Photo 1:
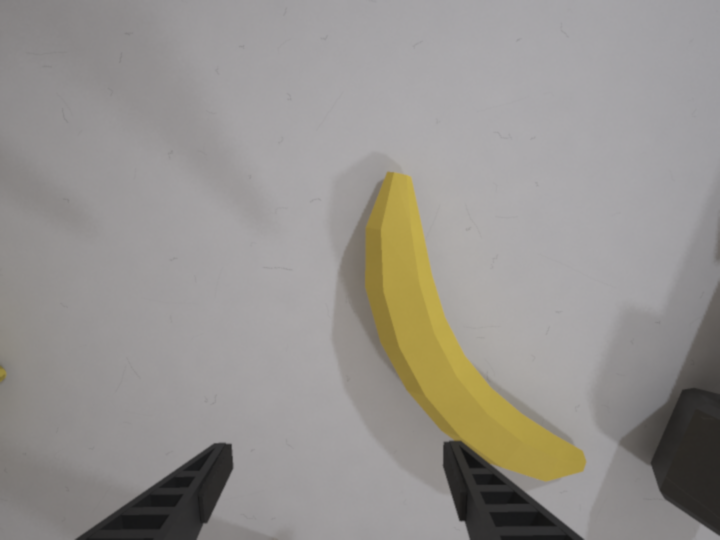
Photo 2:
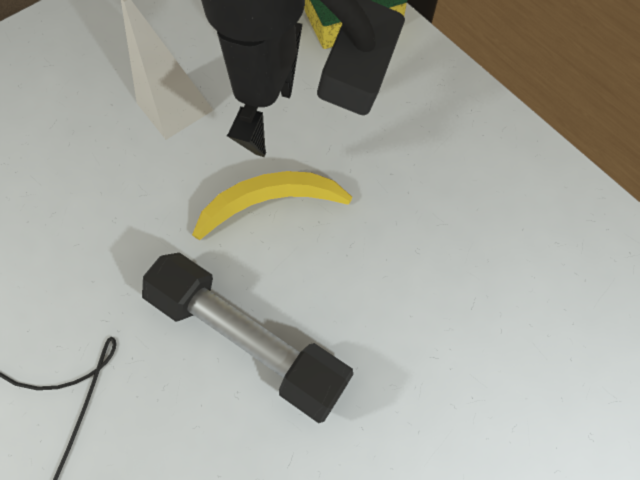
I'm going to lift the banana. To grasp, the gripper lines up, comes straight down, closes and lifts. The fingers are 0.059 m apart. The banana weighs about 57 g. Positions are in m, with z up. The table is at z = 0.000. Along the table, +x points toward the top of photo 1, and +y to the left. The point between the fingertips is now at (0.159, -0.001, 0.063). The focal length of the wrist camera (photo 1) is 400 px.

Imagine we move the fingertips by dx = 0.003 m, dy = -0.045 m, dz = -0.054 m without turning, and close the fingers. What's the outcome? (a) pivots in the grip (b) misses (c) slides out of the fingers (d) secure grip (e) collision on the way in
d

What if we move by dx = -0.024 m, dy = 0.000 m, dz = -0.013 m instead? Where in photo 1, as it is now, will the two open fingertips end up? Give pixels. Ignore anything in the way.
(250, 494) and (431, 493)

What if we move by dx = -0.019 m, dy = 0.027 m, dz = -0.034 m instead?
(191, 443) and (349, 441)
